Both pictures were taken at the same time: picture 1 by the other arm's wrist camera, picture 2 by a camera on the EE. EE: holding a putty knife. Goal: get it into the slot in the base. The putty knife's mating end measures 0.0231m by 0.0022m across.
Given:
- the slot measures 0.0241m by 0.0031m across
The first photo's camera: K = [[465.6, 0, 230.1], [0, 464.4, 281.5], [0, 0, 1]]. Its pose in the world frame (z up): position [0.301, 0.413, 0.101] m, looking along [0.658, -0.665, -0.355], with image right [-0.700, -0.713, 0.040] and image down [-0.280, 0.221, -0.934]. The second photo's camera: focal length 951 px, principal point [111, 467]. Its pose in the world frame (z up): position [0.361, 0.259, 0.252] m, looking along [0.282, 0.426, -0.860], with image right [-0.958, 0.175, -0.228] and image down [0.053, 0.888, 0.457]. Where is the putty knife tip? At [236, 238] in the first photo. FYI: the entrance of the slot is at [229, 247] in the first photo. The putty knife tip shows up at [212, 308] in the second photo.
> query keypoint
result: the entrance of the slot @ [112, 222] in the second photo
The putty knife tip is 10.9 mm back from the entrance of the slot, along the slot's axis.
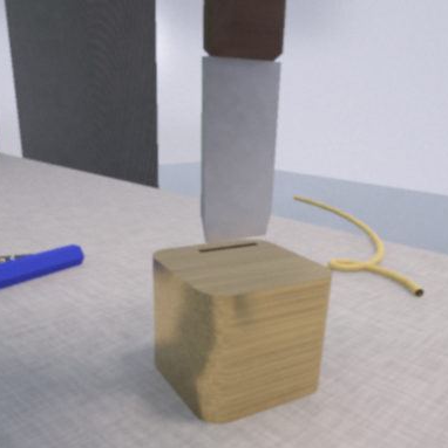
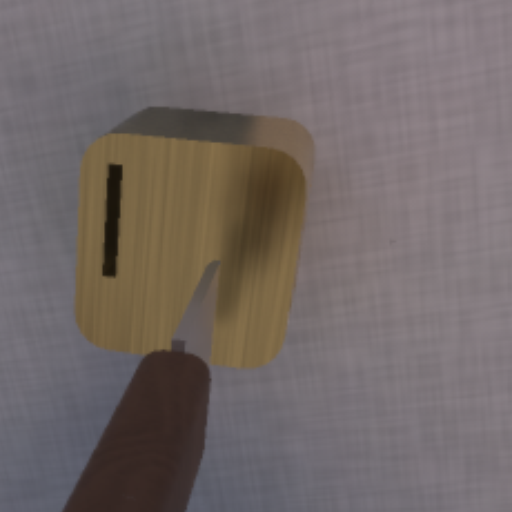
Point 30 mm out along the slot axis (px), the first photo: [232, 162]
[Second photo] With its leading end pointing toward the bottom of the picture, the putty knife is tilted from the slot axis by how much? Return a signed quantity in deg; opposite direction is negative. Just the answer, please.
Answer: -0.8
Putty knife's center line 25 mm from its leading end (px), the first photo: [239, 152]
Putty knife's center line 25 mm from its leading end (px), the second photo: [194, 353]
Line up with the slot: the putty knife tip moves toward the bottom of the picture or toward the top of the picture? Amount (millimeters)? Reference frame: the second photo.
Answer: 13.9 mm up
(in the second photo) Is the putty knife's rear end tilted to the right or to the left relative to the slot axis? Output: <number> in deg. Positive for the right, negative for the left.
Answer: 0.2
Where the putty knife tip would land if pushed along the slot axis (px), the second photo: [219, 292]
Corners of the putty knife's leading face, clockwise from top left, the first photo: [205, 242], [263, 234], [265, 235], [207, 243]
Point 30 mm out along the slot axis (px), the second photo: [75, 260]
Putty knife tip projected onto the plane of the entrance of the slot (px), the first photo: [234, 273]
